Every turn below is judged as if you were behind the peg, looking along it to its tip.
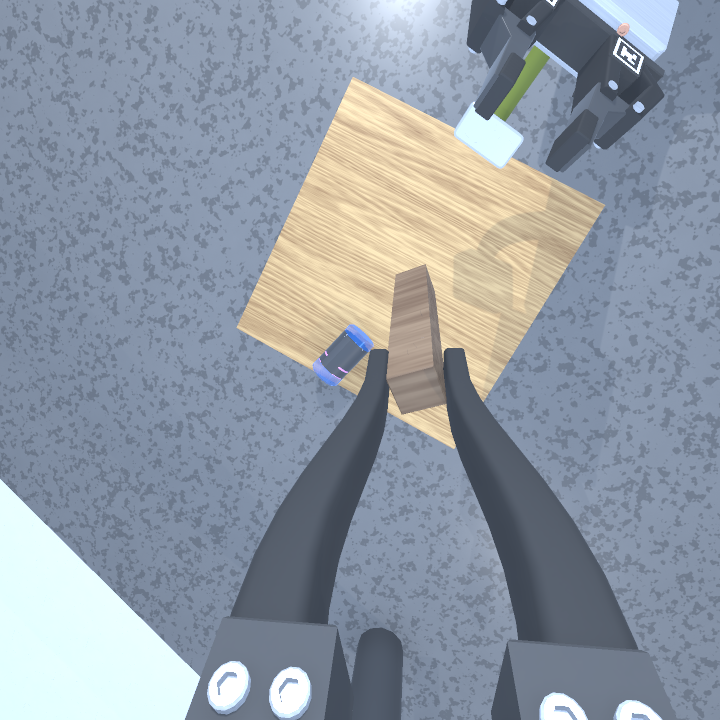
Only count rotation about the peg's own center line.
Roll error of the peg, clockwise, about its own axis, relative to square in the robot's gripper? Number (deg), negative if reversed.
-18
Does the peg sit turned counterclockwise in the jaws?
yes
